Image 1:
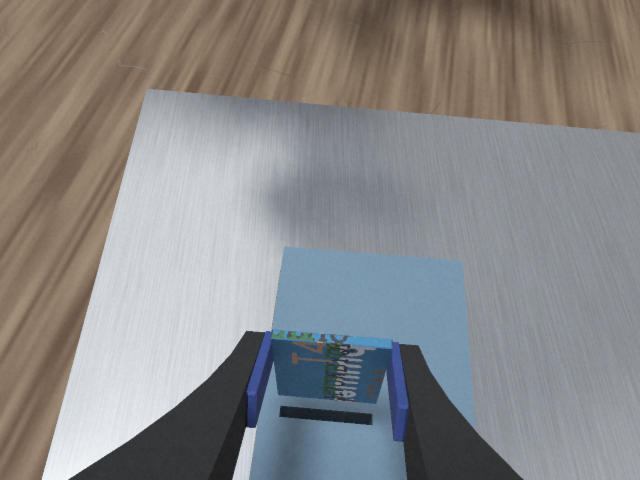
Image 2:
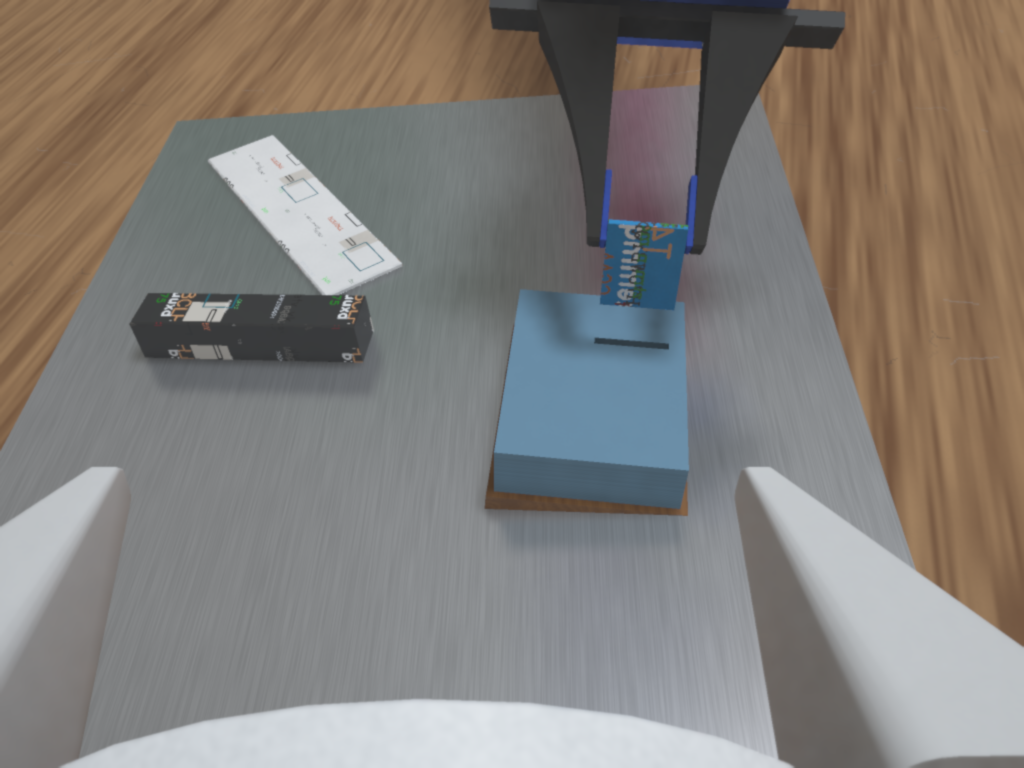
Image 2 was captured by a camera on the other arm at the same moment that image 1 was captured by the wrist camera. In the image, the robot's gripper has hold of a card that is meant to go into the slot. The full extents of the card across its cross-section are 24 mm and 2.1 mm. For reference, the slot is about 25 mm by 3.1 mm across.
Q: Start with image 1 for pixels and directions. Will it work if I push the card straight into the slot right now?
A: Yes. It's lined up and straight, so push it straight in.

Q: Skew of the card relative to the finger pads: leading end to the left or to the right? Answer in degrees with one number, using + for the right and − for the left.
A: 0
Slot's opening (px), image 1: (325, 415)
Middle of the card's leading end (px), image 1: (327, 395)
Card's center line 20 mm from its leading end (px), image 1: (329, 362)
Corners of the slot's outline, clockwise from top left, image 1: (280, 405), (372, 413), (372, 425), (279, 416)
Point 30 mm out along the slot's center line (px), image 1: (329, 372)
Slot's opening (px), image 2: (631, 343)
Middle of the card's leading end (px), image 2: (636, 305)
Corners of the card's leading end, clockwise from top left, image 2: (599, 300), (674, 306), (674, 310), (599, 304)
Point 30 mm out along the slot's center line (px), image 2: (641, 272)
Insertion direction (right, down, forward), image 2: [-0.01, 0.71, 0.70]
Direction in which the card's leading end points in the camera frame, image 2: [-0.01, 0.71, 0.71]
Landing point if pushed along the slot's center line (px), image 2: (631, 342)
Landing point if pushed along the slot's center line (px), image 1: (325, 416)
